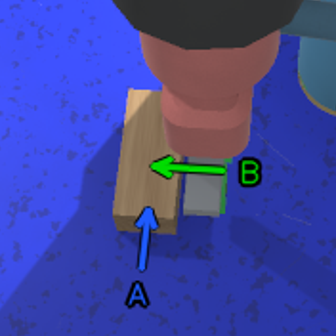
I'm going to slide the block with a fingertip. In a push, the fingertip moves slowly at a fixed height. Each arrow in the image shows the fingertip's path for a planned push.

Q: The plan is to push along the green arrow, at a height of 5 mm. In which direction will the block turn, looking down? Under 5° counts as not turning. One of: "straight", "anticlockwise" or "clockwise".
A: straight

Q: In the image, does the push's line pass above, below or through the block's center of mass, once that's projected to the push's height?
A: Through it

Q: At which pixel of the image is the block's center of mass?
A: [152, 161]

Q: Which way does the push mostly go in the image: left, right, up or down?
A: left
